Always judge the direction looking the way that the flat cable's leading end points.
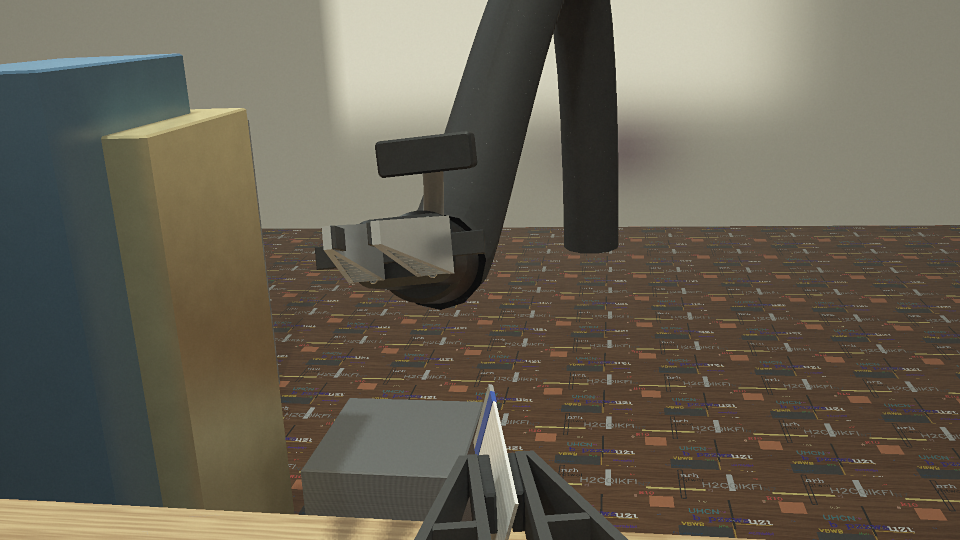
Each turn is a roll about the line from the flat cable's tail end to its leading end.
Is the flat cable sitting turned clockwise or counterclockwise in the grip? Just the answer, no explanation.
Clockwise

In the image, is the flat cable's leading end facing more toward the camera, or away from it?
Away
